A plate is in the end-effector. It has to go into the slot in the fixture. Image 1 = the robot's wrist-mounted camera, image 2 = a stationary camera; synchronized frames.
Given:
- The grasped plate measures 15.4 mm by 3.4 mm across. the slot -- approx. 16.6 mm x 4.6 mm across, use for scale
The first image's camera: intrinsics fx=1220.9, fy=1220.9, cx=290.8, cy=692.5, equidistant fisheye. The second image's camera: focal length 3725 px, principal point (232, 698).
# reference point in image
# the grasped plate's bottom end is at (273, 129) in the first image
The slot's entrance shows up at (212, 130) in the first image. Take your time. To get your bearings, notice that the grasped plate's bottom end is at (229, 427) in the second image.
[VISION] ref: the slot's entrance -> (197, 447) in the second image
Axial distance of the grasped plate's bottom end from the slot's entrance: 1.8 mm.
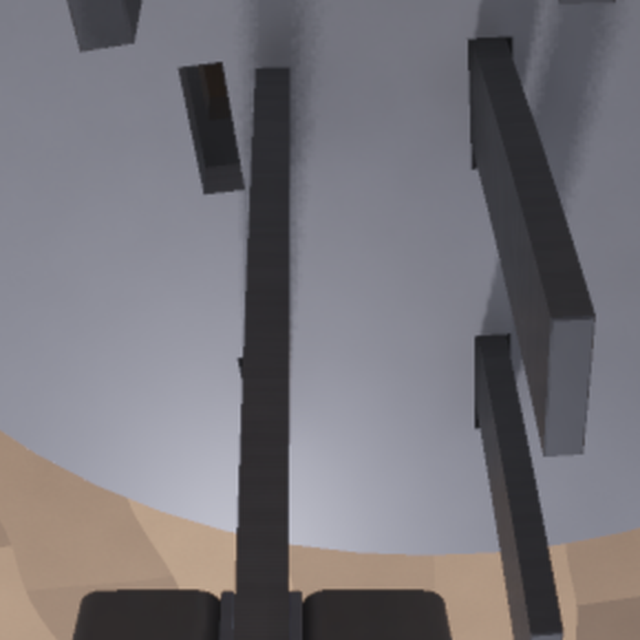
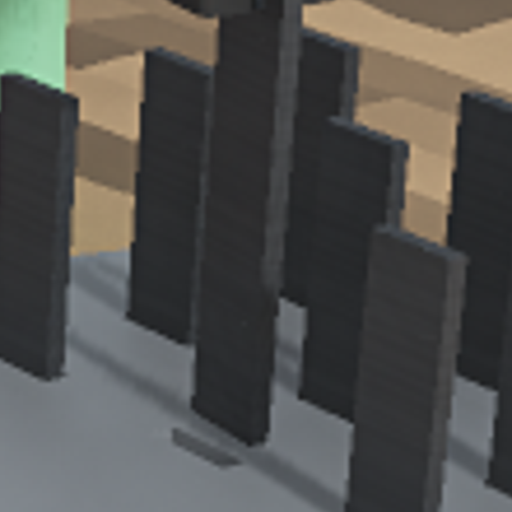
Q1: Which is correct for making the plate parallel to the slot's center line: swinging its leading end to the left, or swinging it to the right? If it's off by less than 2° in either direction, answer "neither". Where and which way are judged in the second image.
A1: neither

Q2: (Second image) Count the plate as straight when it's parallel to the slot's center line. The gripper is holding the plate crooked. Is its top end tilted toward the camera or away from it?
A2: toward

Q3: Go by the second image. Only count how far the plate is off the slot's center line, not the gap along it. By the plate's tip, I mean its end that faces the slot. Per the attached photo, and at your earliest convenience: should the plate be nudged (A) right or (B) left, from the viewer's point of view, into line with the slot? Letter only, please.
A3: B

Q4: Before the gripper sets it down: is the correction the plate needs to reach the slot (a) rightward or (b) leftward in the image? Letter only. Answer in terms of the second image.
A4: b

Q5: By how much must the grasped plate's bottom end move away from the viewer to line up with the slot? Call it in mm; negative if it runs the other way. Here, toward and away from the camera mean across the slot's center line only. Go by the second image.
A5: -4.7

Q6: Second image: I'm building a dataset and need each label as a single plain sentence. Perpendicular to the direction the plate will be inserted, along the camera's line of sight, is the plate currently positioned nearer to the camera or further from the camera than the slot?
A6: It is positioned further from the camera.

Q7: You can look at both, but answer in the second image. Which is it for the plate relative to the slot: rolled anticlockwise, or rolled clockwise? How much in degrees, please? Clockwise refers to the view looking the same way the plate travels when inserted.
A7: 7° clockwise
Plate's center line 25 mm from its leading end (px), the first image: (270, 276)
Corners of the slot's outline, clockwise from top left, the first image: (177, 67), (222, 61), (245, 190), (203, 195)
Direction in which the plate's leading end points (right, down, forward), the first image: [0.00, -0.86, 0.52]
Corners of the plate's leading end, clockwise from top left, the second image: (190, 410), (209, 407), (267, 443), (249, 447)
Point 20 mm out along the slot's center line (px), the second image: (207, 321)
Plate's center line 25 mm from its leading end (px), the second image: (240, 271)
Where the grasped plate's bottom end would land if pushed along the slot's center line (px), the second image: (228, 438)
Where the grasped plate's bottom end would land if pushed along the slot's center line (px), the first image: (273, 120)
